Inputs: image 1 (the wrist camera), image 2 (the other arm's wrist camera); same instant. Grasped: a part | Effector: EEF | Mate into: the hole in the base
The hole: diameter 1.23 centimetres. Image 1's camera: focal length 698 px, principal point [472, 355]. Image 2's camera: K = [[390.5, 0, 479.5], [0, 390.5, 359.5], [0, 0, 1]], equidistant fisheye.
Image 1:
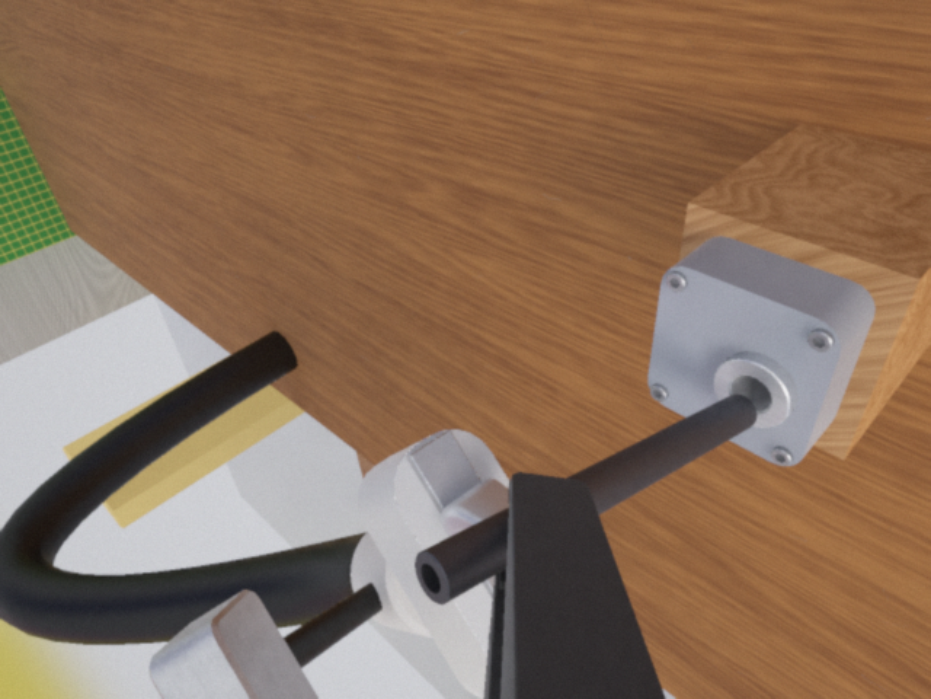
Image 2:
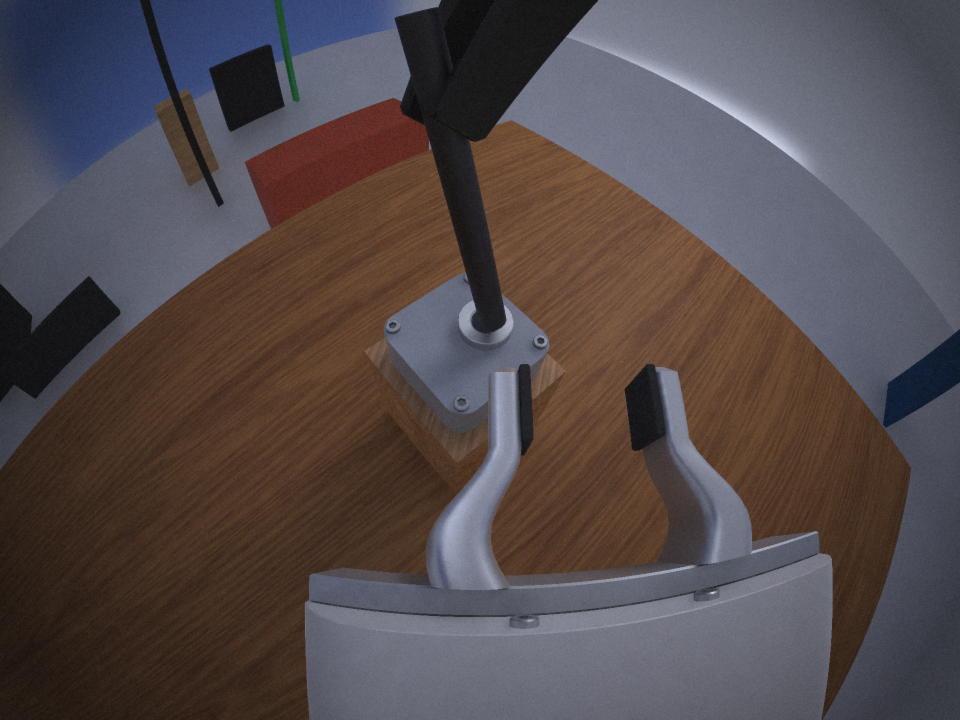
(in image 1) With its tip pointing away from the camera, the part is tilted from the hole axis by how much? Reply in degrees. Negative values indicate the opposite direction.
12

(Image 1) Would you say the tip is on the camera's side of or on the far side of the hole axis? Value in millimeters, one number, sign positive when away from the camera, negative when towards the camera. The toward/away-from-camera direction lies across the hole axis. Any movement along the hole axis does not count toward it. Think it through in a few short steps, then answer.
Image 1: tip at [739, 411], hole at [749, 394]
Image 2: tip at [493, 320], hole at [485, 319]
Let g be the gap along the axis, d the offset away from image 1's camera, and s the offset to the right in image 1
s ≈ 1.2 mm
In image 1 it looks 5.7 mm out along the axis: 0.7 g + 0.72 d = 5.7
In image 2 it looks 0.2 mm out along the axis: 0.58 g - 0.72 d + 0.39 s = 0.2
Solving: g = 4.2 mm, d = 3.8 mm
Answer: 3.8

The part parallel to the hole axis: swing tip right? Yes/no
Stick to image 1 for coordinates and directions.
No
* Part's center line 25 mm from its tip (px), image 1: [691, 437]
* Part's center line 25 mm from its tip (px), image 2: [482, 274]
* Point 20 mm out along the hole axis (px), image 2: [490, 289]
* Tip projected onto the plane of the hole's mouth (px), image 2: [492, 326]
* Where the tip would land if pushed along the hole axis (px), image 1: [746, 404]

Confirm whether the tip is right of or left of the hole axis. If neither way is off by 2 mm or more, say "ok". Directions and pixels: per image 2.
Right

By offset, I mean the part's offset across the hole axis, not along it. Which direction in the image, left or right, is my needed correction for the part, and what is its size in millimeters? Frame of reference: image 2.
Left, 2.9 mm
